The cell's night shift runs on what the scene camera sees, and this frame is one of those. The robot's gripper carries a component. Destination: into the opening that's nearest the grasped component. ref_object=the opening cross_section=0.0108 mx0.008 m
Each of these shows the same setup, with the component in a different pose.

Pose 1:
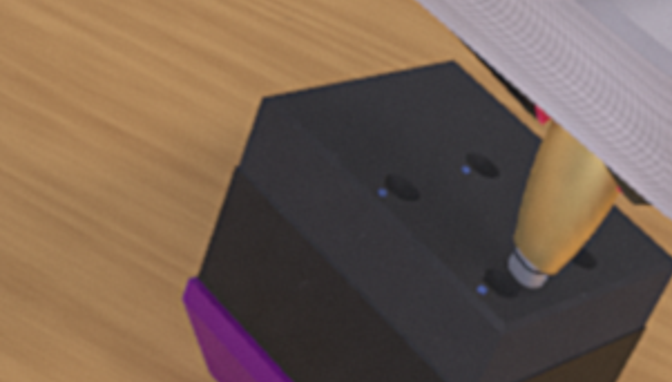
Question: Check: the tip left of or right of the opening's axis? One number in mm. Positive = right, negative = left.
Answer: +4.4
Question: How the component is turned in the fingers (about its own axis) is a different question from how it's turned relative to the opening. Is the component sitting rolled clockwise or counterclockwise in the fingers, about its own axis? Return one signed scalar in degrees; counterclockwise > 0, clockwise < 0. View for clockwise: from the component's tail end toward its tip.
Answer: -9
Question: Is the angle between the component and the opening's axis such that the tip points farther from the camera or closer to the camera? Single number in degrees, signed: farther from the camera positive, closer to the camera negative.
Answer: +2
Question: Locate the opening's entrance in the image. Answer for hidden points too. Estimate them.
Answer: (500, 283)

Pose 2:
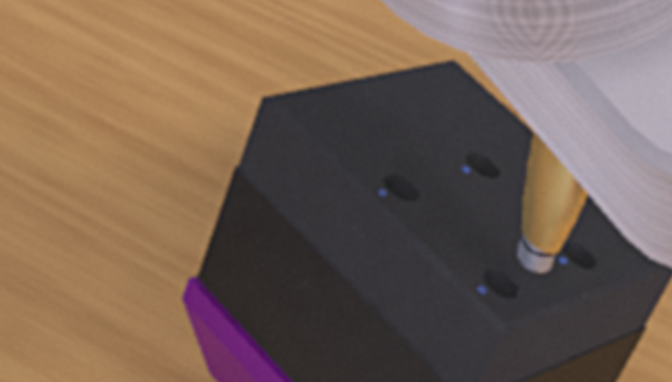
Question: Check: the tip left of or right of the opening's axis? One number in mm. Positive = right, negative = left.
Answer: +4.8
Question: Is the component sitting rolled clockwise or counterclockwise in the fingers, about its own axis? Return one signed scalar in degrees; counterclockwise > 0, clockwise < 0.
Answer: -29
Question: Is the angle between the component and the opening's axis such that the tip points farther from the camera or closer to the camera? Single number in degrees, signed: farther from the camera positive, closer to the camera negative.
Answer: -4
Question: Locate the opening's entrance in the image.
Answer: (500, 283)
